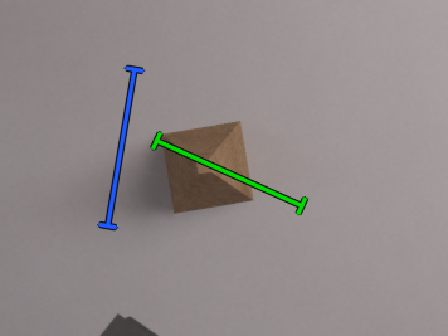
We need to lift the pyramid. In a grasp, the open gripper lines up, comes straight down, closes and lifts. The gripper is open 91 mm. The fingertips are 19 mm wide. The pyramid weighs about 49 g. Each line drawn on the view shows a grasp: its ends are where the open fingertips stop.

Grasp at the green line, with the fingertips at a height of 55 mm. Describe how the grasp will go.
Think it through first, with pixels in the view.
Open fingertips: (156, 140) and (301, 205)
Way in: clear.
The fingers overlap it by 28 mm from their tips.
Width at the pads: 28 mm
Once gripped, the pads press on it about 20° from head-on.
Weight: about 49 g
Center of mass: (206, 167), 2 mm horizontally from the middle of where it's gripped
The pads can hold that.
Answer: It's held firmly, and lifts cleanly.
